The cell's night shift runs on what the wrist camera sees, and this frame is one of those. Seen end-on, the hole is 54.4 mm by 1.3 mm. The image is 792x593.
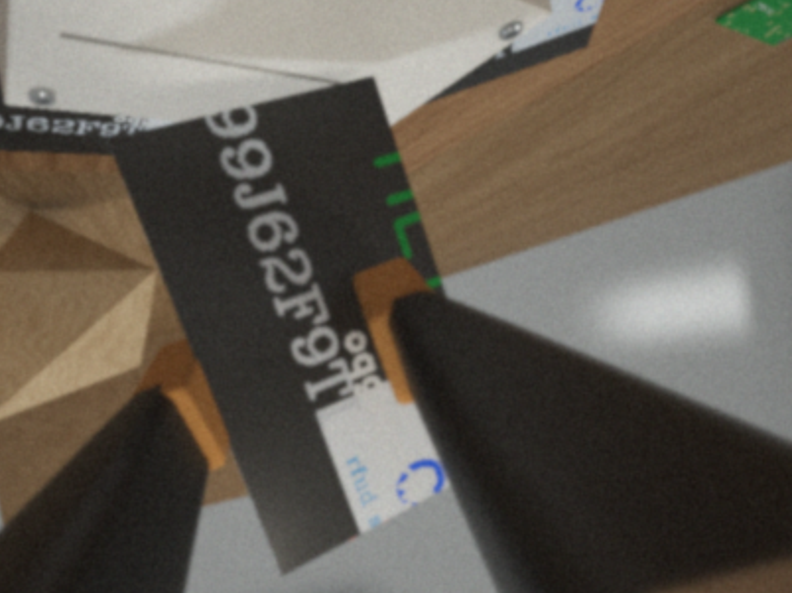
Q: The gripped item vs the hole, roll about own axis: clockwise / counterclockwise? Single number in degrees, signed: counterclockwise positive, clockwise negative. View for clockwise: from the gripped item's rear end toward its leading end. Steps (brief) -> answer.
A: Across its leading end, its midline runs from [114, 137] to [366, 77]
Matched to the hole, that would run from [117, 117] to [349, 96]
So it's rolled about 16° counterclockwise
Answer: 16
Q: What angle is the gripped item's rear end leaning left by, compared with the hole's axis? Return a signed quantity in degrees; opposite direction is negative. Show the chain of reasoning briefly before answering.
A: Leading end at [250, 105]
50 mm back along its center line: [340, 352]
If it were straight, that would be at [298, 365]
The difference has a component of 44.4 px right
At about 5.08 px/mm, that's 44.4 / 5.08 = 8.7 mm
Its rear end leans asin(8.7 / 50) = 10° that way, so its leading end points left
Answer: -10
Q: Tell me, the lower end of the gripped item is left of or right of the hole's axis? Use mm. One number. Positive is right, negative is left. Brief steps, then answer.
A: Leading end at [250, 105], hole at [222, 62]
Gap along the axis ≈ 7.2 mm
Pushed straight in, it lands at [243, 66]
Its miss has a component of 19.6 px right
Scale that way ≈ 5.4 px/mm
Offset = 19.6 / 5.4 = 3.6 mm
Answer: 3.6
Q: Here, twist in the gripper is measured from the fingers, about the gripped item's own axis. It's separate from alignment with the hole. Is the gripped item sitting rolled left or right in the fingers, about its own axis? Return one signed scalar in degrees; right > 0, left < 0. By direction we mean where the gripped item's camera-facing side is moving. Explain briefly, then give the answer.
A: Across its leading end, its midline runs from [114, 137] to [366, 77]
Square in the fingers, that would run from [129, 157] to [380, 49]
So it's rolled about 23° right
Answer: 23
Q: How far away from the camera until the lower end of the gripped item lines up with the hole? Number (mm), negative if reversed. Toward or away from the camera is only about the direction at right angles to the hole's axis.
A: -2.2
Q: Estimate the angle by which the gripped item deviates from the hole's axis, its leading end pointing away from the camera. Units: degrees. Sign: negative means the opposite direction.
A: -4
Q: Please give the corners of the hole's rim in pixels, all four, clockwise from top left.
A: [67, 33], [337, 80], [334, 84], [66, 38]
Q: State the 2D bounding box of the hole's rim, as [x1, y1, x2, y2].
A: [66, 33, 337, 84]
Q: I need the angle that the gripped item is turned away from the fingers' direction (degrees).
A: 72 deg
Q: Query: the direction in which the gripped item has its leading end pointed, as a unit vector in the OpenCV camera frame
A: [-0.35, -0.93, -0.12]
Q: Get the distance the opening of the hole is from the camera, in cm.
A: 10.5 cm
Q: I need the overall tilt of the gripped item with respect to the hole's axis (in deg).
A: 11 deg
